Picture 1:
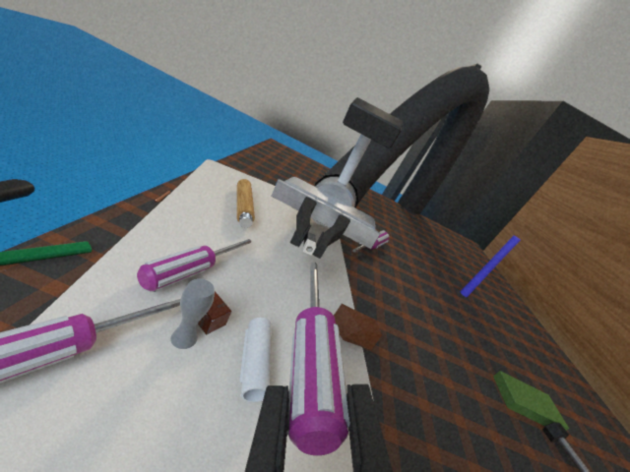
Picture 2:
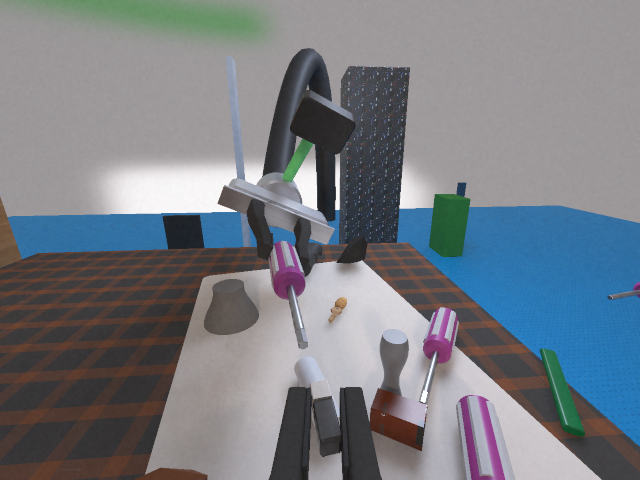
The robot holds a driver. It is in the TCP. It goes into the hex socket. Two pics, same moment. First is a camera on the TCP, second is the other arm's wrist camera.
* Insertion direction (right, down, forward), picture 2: [0.20, 0.38, -0.90]
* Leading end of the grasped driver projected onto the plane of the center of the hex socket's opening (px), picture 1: (313, 249)
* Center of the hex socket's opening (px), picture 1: (309, 249)
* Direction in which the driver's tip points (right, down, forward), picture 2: [0.23, 0.35, -0.91]
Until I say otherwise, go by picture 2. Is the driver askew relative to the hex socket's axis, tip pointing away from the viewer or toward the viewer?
Toward
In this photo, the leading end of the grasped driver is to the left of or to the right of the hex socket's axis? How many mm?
Left, 3 mm
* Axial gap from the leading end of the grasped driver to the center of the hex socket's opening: 24 mm
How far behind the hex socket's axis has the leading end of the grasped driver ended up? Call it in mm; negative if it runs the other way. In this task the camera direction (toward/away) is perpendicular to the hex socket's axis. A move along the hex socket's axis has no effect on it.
-1
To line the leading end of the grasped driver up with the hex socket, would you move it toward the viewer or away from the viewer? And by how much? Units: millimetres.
Away, 1 mm
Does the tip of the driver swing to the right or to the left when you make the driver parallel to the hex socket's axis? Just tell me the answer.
Left
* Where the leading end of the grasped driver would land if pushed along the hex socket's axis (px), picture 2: (311, 388)
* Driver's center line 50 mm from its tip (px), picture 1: (315, 312)
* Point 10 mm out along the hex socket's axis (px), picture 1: (309, 255)
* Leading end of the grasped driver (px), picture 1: (313, 264)
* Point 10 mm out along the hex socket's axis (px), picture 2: (314, 369)
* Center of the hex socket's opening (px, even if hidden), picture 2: (319, 388)
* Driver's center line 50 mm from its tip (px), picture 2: (291, 292)
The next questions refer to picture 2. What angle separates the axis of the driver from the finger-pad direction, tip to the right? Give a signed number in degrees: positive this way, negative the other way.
1
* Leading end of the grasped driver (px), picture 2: (303, 345)
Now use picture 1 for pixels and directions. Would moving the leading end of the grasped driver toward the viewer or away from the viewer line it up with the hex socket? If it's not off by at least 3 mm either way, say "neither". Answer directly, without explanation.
neither
